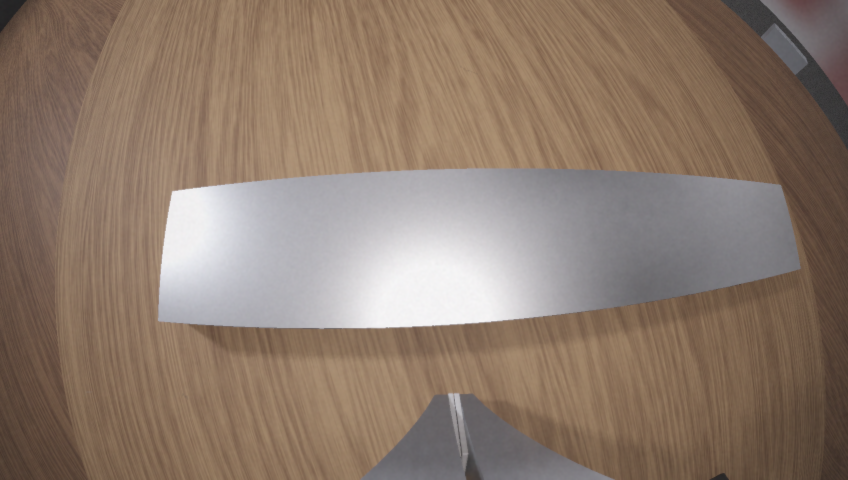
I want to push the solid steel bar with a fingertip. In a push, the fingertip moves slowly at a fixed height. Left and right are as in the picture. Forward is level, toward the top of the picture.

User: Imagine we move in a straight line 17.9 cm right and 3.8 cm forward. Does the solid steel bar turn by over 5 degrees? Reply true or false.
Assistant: false

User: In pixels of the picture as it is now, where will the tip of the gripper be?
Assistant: (793, 259)

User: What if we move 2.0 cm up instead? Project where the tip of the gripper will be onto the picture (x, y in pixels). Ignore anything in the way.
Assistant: (462, 424)

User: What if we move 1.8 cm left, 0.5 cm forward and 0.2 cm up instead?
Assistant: (387, 388)
